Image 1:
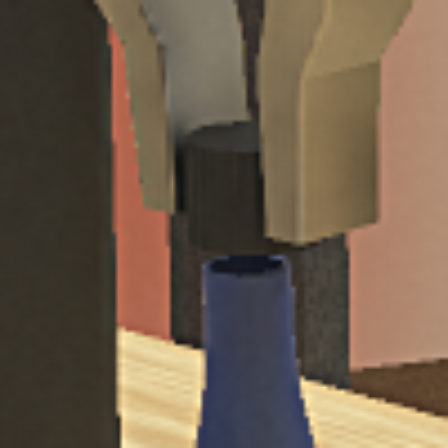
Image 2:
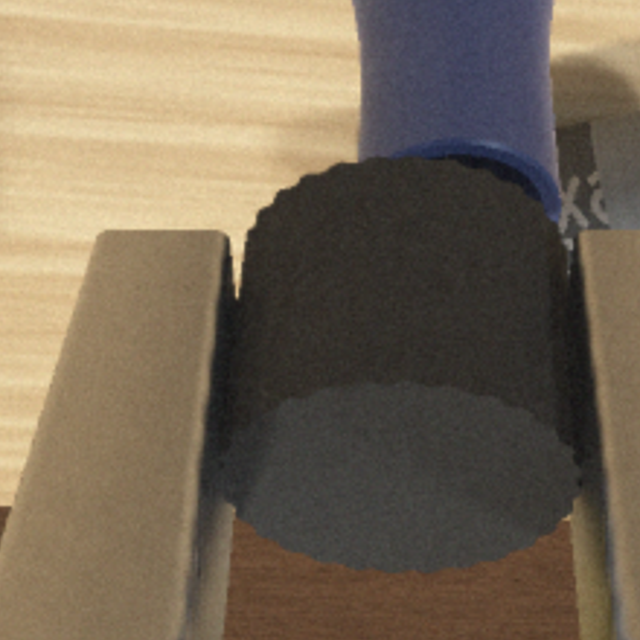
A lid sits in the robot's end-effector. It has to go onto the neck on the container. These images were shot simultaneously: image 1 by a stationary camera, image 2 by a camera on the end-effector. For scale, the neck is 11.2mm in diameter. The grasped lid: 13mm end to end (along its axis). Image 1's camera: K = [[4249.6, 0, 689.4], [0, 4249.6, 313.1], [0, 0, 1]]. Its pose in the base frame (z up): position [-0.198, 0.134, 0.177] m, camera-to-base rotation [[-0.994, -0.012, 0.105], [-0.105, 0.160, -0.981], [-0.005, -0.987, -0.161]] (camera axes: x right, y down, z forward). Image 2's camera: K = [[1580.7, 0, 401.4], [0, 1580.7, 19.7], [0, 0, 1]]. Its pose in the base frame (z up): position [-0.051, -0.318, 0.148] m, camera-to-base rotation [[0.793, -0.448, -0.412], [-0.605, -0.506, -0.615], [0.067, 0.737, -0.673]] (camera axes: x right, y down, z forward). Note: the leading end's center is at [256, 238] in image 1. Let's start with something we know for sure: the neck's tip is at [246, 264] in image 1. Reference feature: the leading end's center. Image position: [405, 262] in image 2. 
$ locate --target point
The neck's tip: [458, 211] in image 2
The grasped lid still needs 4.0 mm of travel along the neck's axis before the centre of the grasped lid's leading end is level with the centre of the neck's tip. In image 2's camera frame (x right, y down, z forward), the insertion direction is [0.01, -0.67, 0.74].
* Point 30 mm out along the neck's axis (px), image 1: [234, 27]
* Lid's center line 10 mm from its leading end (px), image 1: [255, 159]
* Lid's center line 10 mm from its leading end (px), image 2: [401, 430]
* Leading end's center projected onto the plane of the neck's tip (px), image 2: [405, 205]
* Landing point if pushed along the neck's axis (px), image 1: [258, 269]
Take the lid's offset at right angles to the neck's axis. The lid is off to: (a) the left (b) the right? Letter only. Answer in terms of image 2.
a
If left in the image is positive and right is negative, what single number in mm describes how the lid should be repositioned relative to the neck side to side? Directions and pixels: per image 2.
-2.9 mm
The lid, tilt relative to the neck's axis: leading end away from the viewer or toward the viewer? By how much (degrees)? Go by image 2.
Toward, 1°
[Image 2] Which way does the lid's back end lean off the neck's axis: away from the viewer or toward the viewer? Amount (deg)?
Away, 1°
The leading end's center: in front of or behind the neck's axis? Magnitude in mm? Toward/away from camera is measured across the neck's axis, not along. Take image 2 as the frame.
In front, 0.6 mm
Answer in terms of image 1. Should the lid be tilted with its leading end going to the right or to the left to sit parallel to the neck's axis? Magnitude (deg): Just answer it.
Right, 2°
